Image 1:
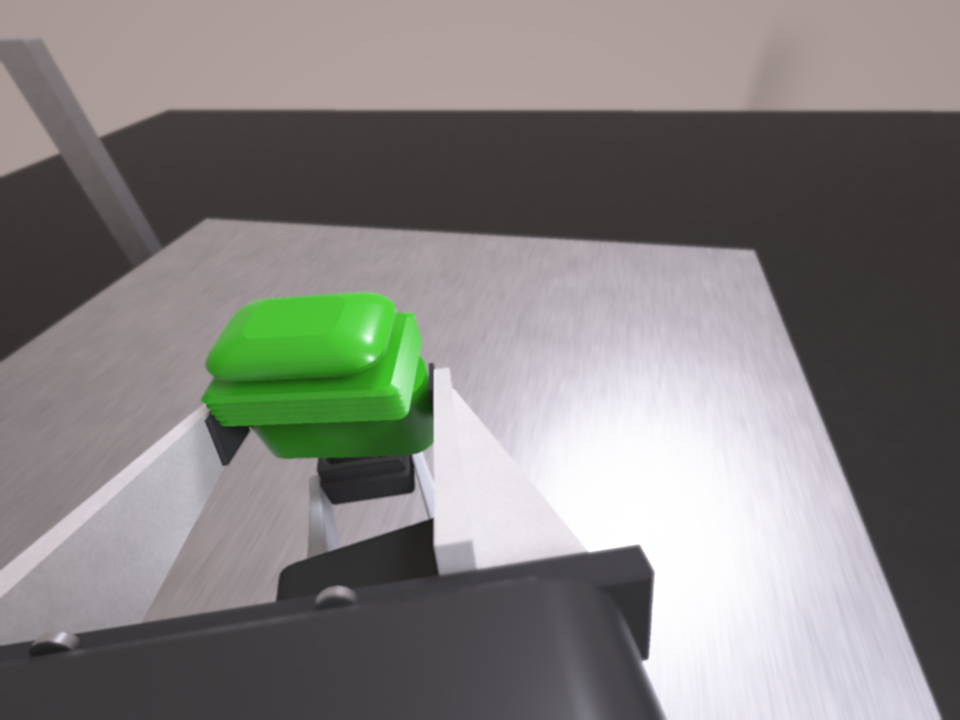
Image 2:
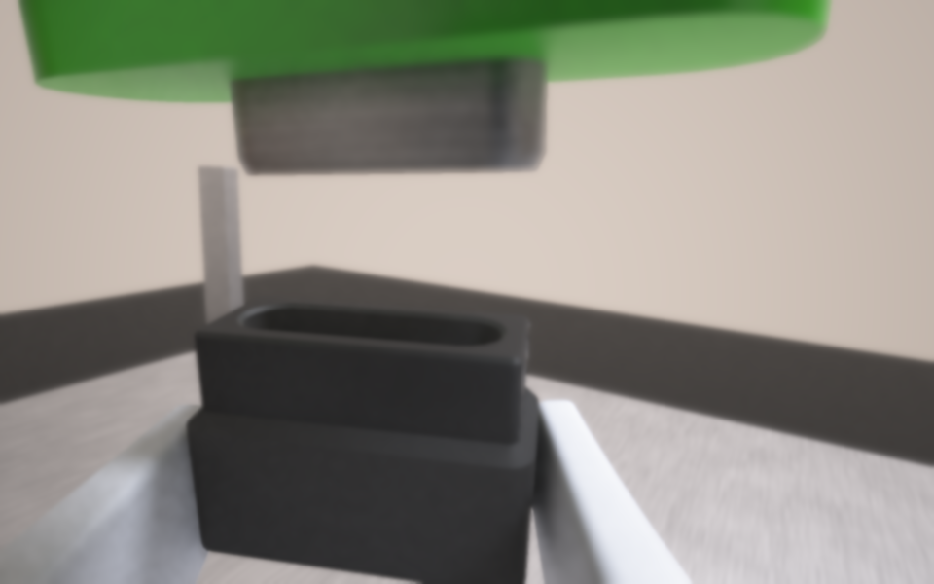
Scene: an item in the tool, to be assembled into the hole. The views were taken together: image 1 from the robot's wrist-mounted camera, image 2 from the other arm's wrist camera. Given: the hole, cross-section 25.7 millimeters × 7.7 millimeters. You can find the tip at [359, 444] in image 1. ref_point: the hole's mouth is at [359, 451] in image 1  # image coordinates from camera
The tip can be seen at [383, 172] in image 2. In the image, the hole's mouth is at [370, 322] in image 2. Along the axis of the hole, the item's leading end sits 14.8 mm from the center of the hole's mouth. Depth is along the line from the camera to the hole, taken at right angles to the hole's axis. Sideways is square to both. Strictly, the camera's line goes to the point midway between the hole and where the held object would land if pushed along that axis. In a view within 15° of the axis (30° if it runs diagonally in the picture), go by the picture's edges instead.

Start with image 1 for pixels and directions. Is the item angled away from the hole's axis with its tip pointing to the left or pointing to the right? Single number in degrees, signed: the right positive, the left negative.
2
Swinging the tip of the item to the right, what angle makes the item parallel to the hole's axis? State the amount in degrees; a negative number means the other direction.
-2
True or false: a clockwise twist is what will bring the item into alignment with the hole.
False
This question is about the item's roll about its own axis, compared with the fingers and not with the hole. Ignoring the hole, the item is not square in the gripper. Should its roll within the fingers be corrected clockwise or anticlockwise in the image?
Anticlockwise
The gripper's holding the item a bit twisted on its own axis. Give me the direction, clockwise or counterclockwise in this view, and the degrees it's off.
Clockwise, 10°
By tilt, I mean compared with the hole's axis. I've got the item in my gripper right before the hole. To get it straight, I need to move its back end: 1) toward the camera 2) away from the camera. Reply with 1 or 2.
1
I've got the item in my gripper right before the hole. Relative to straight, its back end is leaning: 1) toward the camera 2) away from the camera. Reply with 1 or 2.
2
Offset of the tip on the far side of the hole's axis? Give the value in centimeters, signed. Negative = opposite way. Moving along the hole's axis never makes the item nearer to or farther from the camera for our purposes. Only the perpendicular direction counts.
-0.83
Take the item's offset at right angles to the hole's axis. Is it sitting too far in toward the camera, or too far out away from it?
Too far in toward the camera
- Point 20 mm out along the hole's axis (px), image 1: [345, 418]
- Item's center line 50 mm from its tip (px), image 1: [301, 330]
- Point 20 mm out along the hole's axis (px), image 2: [365, 104]
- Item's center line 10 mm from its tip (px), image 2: [376, 29]
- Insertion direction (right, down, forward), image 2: [-0.03, 0.96, 0.28]
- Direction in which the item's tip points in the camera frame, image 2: [0.02, 0.97, 0.23]
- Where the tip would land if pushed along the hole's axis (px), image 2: [386, 355]
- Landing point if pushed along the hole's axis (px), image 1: [369, 467]
